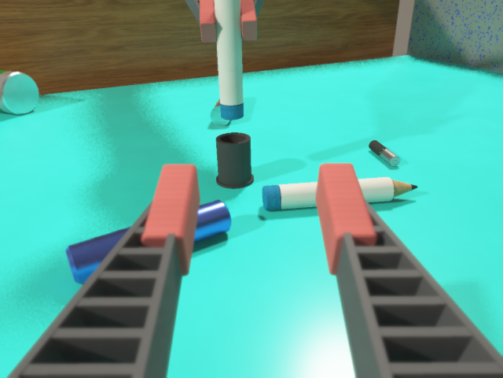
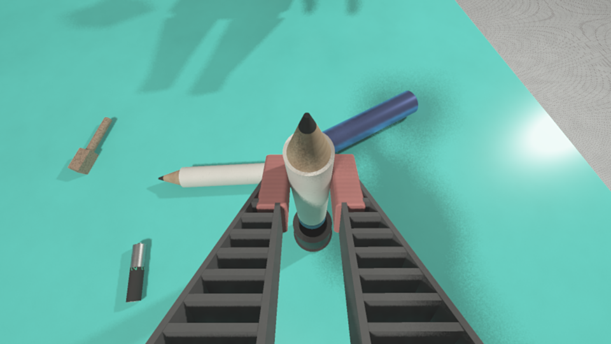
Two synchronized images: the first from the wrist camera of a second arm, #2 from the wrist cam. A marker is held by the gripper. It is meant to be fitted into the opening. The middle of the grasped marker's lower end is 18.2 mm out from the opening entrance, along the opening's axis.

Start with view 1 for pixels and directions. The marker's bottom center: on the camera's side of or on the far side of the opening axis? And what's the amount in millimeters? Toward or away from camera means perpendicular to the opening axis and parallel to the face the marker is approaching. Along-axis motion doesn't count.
Camera's side, 1.3 mm
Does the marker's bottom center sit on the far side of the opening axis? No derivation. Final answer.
No
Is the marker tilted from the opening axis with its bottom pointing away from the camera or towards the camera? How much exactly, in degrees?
0°
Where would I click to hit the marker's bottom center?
[232, 117]
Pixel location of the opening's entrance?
[233, 138]
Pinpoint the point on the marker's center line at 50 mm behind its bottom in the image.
[229, 51]
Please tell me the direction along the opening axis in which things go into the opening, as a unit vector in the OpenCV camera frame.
[0.02, 0.89, 0.45]
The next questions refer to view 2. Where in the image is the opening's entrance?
[312, 222]
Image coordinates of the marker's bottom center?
[311, 215]
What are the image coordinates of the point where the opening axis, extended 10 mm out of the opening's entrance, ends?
[312, 220]
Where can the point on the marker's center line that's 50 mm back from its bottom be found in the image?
[310, 192]
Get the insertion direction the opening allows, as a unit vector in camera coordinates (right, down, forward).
[0.03, 0.38, 0.93]
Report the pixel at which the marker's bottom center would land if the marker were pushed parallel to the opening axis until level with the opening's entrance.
[312, 221]
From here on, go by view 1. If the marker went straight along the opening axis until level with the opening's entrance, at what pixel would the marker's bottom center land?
[233, 138]
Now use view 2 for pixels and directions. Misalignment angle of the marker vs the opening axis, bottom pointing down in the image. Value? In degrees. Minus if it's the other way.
0
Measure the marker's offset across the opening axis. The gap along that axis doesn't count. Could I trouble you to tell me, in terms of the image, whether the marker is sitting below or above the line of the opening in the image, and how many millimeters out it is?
Above, 1.3 mm
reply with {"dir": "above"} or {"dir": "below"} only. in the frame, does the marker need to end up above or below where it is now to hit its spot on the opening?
{"dir": "below"}
